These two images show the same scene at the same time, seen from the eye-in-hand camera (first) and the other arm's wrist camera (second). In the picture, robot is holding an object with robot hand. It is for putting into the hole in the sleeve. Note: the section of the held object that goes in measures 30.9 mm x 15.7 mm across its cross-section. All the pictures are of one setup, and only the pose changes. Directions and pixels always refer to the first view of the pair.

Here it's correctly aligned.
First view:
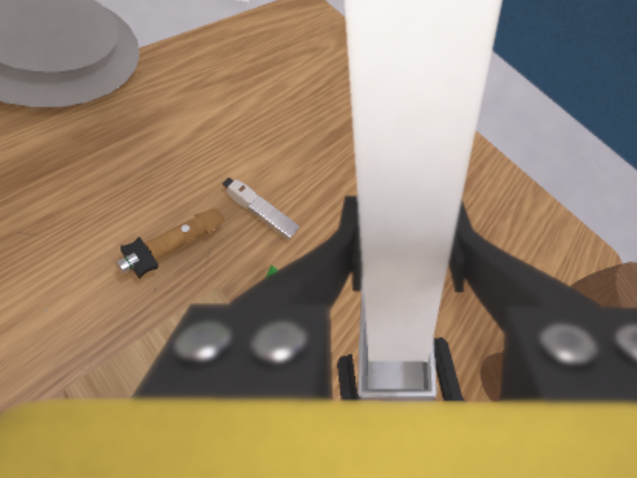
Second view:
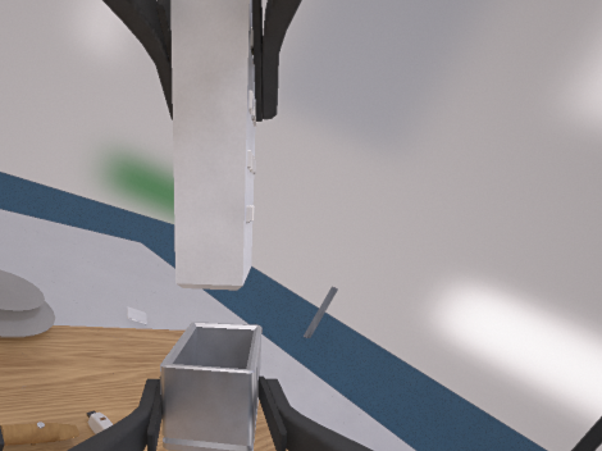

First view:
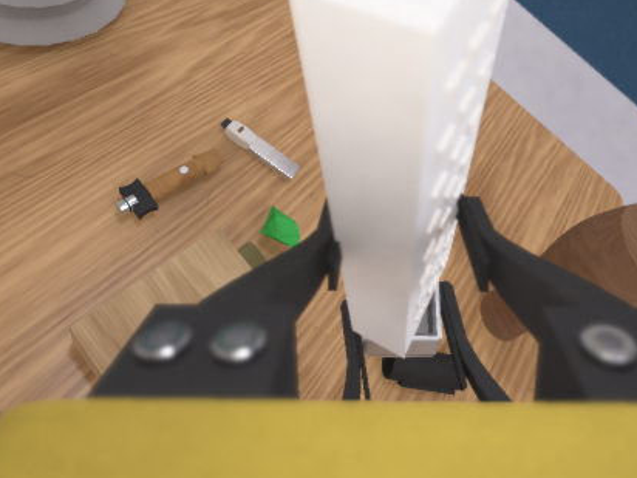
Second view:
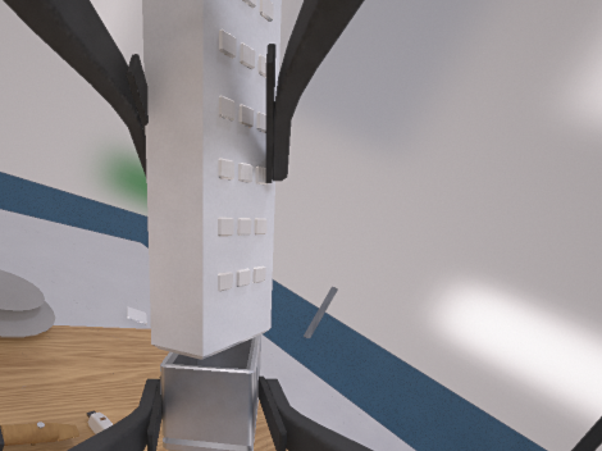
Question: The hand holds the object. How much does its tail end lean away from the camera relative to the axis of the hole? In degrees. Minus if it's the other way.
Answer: 3
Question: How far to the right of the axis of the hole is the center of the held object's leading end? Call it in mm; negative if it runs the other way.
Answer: 1
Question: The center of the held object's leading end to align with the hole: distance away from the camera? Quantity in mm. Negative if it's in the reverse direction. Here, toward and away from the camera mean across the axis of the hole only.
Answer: 7
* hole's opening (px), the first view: [400, 273]
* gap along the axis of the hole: 3 mm
